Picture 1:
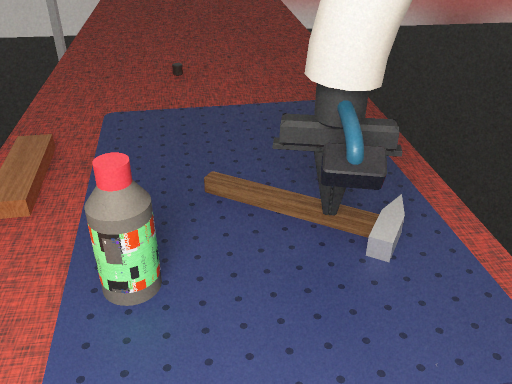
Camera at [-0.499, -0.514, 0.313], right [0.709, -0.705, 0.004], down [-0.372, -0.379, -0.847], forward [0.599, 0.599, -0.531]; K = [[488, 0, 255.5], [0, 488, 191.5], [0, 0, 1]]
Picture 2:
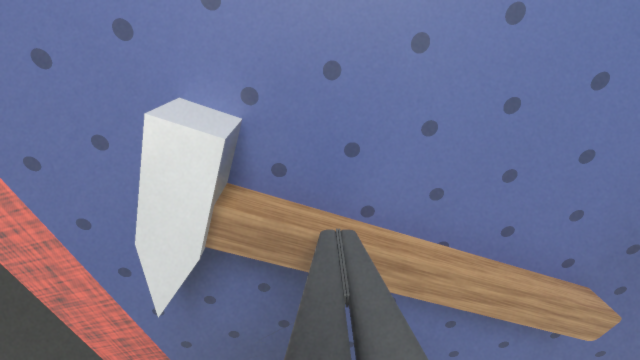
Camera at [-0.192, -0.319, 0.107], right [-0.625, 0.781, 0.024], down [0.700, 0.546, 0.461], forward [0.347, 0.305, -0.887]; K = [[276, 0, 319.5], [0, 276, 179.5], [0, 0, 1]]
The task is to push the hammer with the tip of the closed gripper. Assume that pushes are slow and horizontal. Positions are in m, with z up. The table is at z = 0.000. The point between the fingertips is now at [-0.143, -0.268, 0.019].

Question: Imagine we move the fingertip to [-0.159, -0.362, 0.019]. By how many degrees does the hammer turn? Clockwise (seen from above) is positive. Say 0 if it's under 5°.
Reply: -18

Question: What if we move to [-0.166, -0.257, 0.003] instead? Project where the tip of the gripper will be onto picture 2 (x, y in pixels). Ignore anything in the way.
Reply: [387, 190]
